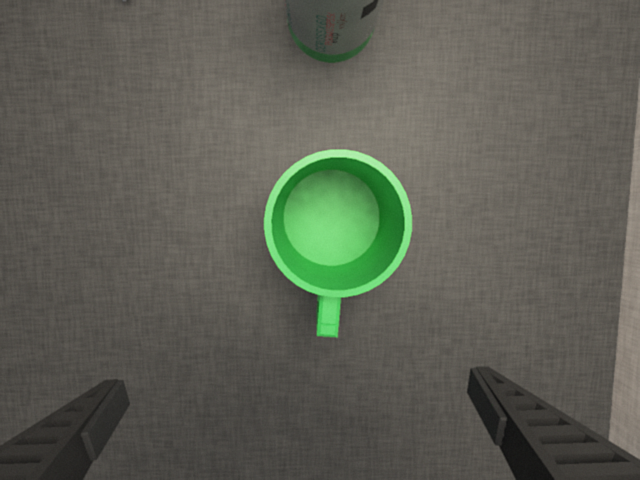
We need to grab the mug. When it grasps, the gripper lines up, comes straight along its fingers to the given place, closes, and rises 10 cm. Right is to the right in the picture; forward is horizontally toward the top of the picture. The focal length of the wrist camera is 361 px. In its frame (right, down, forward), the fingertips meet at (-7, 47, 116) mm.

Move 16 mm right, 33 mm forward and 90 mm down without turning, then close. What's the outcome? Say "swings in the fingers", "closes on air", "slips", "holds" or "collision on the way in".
holds

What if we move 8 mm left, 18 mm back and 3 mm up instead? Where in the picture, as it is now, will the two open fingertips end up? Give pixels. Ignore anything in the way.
(99, 449) and (443, 436)

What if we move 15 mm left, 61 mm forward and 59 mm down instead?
(154, 199) and (389, 192)

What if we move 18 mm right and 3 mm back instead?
(183, 400) and (521, 389)

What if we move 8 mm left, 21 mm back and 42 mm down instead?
(161, 387) and (408, 378)

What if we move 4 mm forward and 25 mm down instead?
(160, 349) and (441, 339)

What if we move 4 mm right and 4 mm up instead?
(133, 398) and (486, 386)

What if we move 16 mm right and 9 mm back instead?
(177, 417) and (514, 405)

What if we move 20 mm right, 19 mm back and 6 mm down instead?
(199, 434) and (517, 422)
